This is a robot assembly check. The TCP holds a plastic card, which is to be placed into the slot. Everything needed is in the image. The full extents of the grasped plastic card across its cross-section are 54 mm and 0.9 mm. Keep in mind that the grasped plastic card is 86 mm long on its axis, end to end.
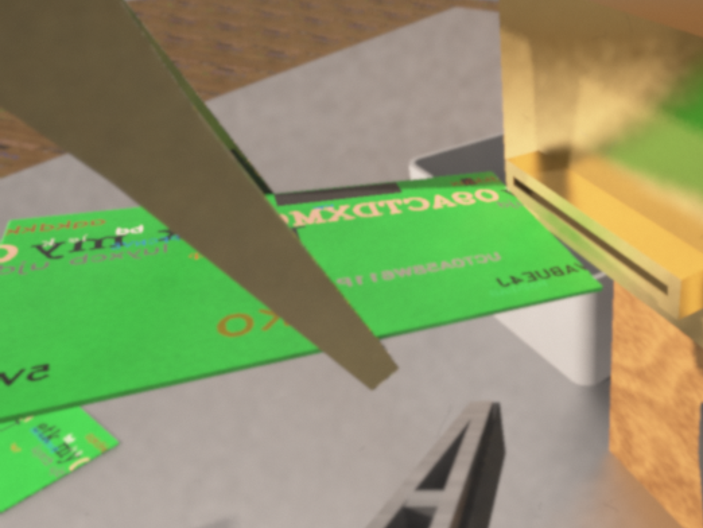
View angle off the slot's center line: 60°
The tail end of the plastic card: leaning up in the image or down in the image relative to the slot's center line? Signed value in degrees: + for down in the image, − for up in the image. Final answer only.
-10
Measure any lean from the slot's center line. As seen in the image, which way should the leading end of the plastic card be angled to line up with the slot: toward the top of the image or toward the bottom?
top
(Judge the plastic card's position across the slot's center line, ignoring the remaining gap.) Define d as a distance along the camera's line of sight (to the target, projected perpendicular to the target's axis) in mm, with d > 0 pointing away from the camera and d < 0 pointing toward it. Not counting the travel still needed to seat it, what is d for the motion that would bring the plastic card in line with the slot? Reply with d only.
-3
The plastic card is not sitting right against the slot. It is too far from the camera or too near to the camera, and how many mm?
Too far from the camera, by 3 mm.
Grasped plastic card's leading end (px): [539, 222]
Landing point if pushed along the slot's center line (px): [567, 213]
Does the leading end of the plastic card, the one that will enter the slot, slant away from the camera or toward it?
toward
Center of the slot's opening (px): [580, 228]
